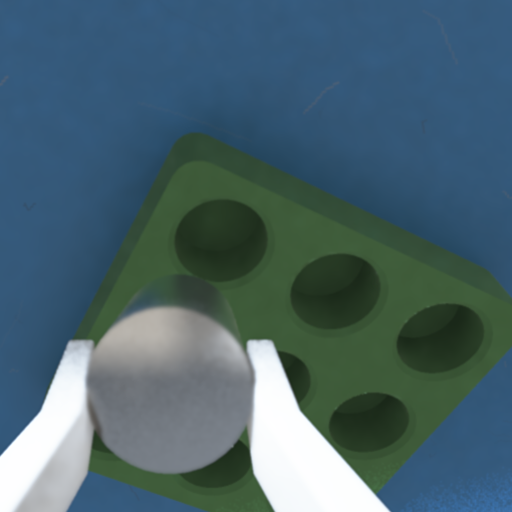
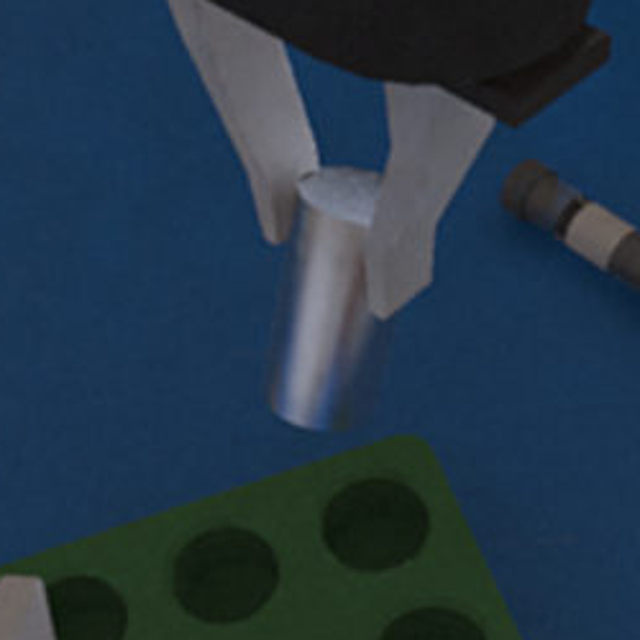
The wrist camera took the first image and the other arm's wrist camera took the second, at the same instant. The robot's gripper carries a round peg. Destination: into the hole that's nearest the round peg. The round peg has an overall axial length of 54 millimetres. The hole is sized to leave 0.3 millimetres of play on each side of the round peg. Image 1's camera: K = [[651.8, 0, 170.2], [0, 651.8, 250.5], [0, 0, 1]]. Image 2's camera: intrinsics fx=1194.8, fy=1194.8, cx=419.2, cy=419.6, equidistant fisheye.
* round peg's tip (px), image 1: (178, 331)
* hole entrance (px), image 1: (221, 245)
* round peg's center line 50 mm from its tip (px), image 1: (169, 385)
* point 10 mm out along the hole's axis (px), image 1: (223, 260)
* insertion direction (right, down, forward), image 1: [0.00, -0.48, 0.88]
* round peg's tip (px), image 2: (319, 395)
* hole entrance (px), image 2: (374, 519)
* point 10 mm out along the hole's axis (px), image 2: (372, 500)
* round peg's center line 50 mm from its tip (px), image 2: (359, 209)
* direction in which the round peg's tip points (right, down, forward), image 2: [-0.22, 0.80, 0.55]
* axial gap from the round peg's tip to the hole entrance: 44.4 mm
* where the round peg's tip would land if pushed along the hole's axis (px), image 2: (336, 492)
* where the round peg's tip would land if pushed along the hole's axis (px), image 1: (177, 247)
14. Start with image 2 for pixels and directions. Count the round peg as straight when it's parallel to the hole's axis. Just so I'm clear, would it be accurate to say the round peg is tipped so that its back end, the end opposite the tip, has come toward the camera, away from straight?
No
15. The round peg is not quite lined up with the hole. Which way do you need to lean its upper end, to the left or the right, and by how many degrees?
To the left, 17°
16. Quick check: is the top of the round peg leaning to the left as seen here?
No.
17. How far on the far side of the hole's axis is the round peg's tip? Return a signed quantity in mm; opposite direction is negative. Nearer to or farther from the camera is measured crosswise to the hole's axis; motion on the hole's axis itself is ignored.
10.3
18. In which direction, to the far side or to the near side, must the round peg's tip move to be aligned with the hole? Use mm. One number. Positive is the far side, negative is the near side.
-10.3
